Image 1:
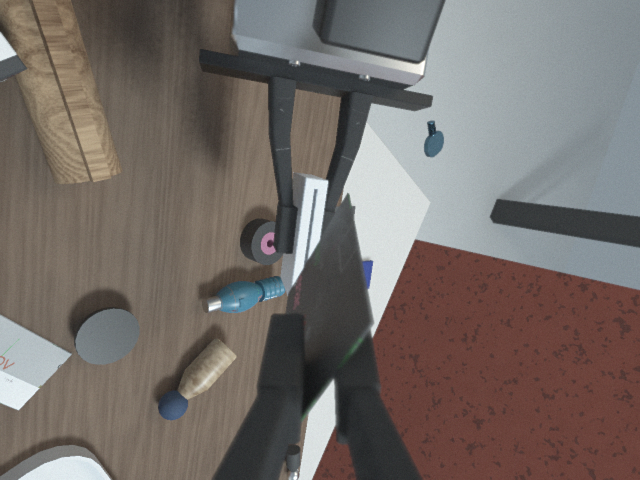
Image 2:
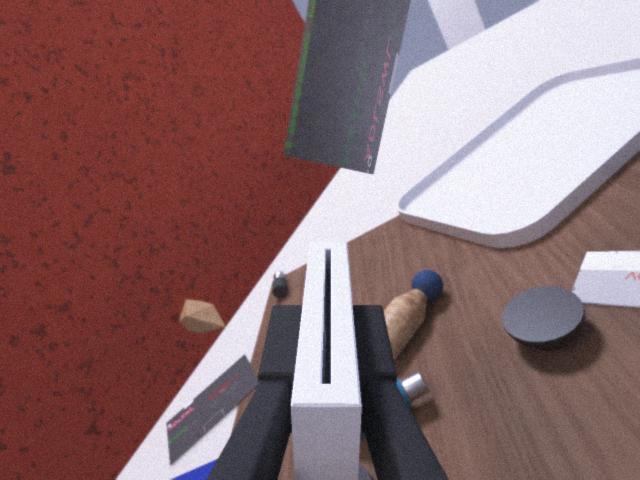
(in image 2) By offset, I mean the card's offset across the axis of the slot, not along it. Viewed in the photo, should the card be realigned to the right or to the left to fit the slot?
Left
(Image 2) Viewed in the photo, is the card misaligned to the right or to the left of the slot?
Right
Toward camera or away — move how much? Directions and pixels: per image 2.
5.7 mm away from the camera.
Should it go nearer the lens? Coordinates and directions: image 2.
No
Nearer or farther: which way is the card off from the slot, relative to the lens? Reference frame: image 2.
Nearer
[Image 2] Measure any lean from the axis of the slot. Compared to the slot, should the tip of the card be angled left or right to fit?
Right.
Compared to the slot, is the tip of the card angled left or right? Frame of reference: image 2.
Left.
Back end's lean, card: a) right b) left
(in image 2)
a
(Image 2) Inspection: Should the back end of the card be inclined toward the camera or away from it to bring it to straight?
The back end should be inclined 13.4° toward the camera.
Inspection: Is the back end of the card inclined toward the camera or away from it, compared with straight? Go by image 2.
The back end is inclined 13.4° away from the camera.
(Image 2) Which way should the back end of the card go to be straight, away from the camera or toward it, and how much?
Toward the camera, 13.4 degrees.
